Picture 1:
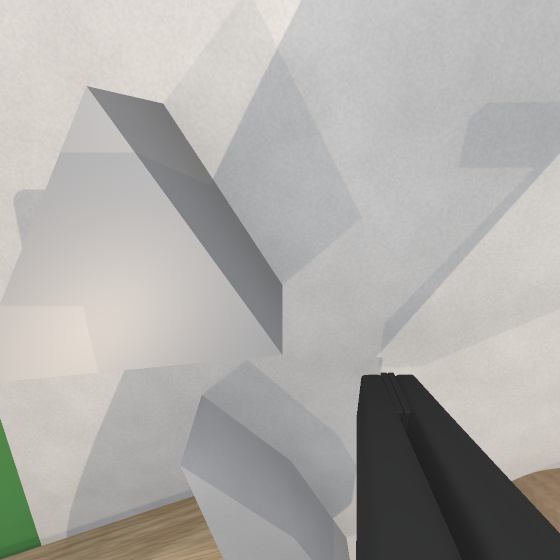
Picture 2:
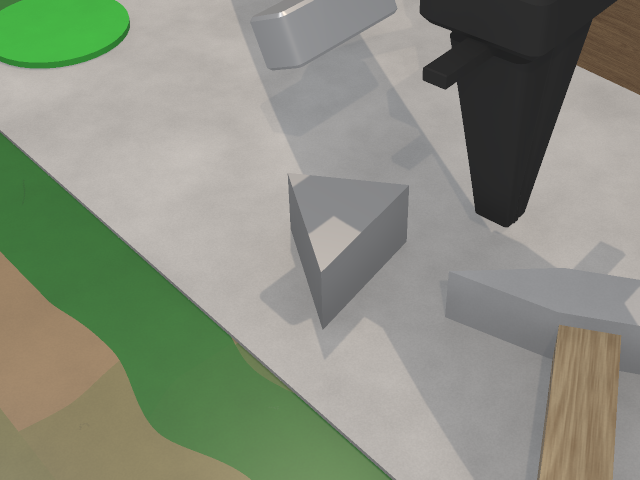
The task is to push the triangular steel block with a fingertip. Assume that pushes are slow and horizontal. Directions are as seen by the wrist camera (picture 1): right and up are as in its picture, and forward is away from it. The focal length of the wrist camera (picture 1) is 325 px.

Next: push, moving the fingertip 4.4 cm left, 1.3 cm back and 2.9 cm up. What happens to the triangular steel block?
It slides, and turns counterclockwise by about 20° (seen from above).

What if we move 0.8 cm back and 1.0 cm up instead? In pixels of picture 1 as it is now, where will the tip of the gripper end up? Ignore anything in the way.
[392, 367]

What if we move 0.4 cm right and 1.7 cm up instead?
[396, 337]
